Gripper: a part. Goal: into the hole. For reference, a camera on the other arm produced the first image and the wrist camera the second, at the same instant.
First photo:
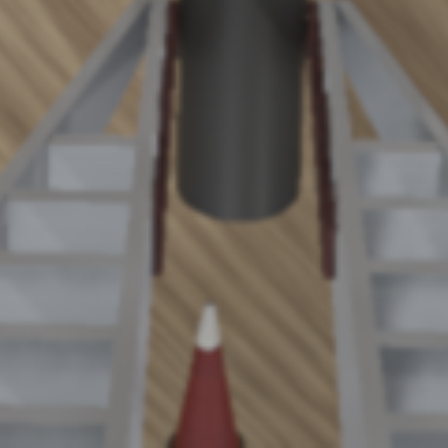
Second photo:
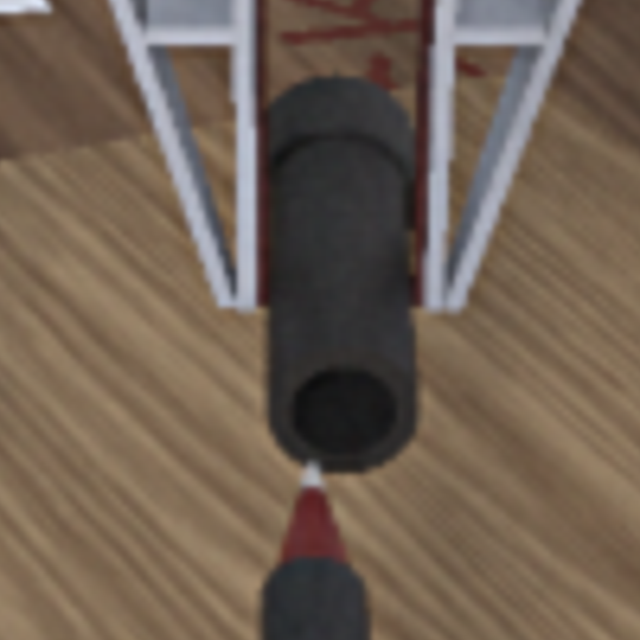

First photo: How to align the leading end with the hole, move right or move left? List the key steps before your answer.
Leading end at (209, 304), hole at (238, 183)
Gap along the axis ≈ 12.7 mm
Pushed straight in, it lands at (211, 199)
Its miss has a component of 26.8 px left
Scale that way ≈ 9.48 px/mm
Offset = 26.8 / 9.48 = 2.8 mm
Answer: Right
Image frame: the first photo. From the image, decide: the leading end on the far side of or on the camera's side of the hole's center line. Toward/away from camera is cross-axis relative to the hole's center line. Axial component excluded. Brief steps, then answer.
The first photo: leading end at (209, 304), hole at (238, 183)
The second photo: leading end at (312, 467), hole at (343, 411)
Let g be the gap along the axis, d the offset away from the first photo's camera, and s the offset to the right in the first photo
s ≈ -2.8 mm
In the first photo it looks 12.1 mm out along the axis: 0.83 g - 0.56 d = 12.1
In the second photo it looks 4.6 mm out along the axis: 0.55 g + 0.83 d + 0.03 s = 4.6
Solving: g = 12.7 mm, d = -2.8 mm
Answer: Camera's side
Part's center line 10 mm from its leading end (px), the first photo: (207, 383)
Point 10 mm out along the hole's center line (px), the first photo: (236, 265)
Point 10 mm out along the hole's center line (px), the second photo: (345, 477)
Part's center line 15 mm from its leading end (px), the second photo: (313, 576)
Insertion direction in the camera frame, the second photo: [-0.01, -0.58, 0.82]
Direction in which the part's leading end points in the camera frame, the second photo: [-0.01, -0.58, 0.82]
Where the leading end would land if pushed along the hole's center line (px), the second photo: (310, 384)
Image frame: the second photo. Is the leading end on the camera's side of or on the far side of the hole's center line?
Camera's side
